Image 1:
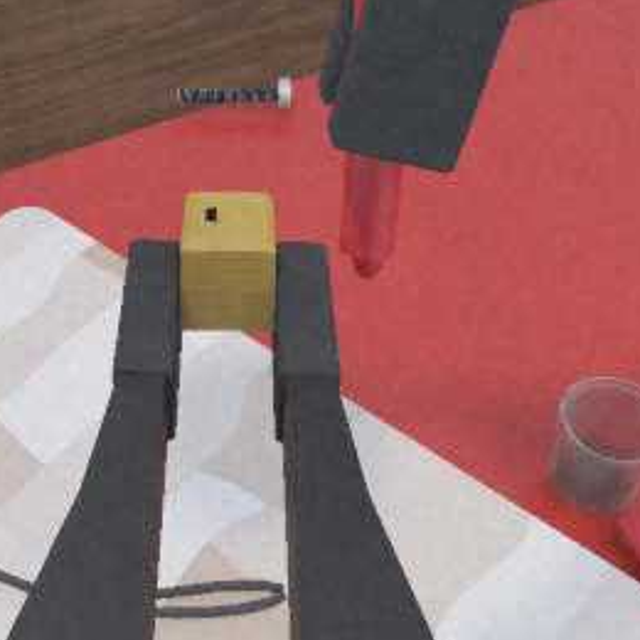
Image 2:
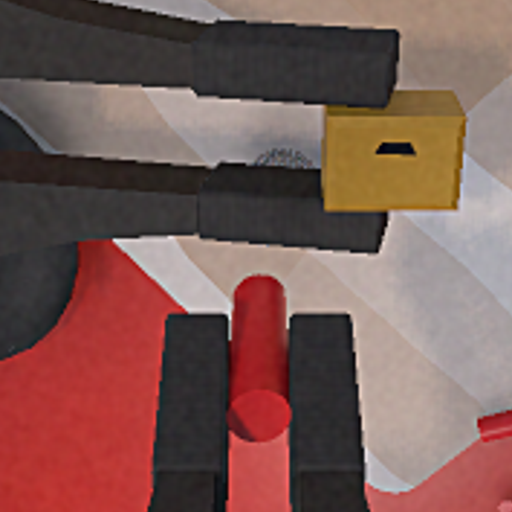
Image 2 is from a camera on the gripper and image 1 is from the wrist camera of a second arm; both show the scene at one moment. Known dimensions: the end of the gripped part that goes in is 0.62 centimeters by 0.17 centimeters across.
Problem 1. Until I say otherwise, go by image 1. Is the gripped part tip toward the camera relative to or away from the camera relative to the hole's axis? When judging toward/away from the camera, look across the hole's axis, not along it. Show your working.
Image 1: leading end at (362,275), hole at (210,214)
Image 2: leading end at (259,285), hole at (396,148)
Let g be the gap along the axis, d the offset away from image 1's camera, and s the offset to the right in image 1
s ≈ 23.7 mm
In image 1 it looks -8.7 mm out along the axis: 0.91 g + 0.42 d - 0.03 s = -8.7
In image 2 it looks -27.3 mm across the axis (right is positive): 0.91 d - 0.41 s = -27.3
Solving: g = 0.1 mm, d = -19.3 mm
Final answer: Toward
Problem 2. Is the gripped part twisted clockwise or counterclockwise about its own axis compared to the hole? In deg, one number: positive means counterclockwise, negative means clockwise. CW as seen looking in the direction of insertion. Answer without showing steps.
31
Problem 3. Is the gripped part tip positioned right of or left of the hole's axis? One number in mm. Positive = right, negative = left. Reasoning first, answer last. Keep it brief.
Leading end at (362,275), hole at (210,214)
Gap along the axis ≈ 0.2 mm
Pushed straight in, it lands at (362,276)
Its miss has a component of 154.0 px right
Scale that way ≈ 6.48 px/mm
Offset = 154.0 / 6.48 = 23.8 mm
Final answer: 23.8
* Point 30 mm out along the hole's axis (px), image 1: (212,30)
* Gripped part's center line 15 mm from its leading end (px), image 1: (371,180)
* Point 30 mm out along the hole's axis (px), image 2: (419,222)
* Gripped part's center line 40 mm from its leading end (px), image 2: (258,413)
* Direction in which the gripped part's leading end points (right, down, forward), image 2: [-0.02, -0.51, 0.86]
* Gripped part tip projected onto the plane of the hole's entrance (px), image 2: (259,284)
